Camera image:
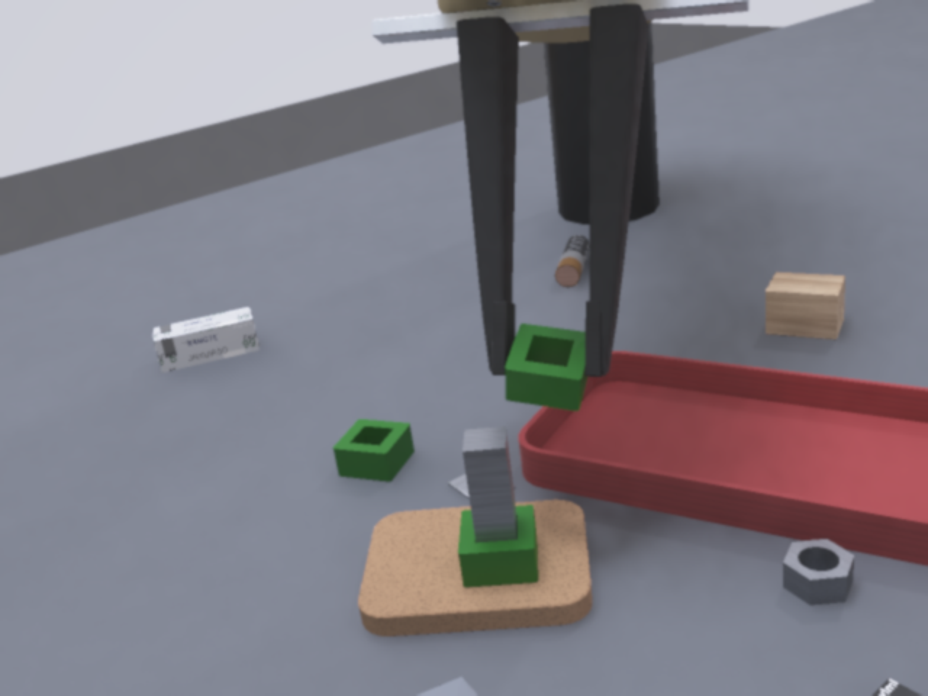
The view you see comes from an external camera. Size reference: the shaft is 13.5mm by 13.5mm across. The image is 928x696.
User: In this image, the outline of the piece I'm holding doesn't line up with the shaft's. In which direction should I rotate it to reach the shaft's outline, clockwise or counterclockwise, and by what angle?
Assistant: Counterclockwise, 13°.
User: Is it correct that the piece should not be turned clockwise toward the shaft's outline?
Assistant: Yes
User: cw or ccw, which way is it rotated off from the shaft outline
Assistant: cw
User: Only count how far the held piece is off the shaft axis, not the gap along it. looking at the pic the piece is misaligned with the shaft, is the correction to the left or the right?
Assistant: to the left
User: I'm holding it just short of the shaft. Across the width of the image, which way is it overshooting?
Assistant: To the right.
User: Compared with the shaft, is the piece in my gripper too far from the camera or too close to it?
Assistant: It's too far from the camera.
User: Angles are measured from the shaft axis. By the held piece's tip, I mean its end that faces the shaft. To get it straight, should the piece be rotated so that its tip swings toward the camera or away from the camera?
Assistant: Toward the camera
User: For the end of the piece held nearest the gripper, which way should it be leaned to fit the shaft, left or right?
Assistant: left
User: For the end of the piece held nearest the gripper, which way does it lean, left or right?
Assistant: right
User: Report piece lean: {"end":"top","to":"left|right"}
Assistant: {"end":"top","to":"right"}
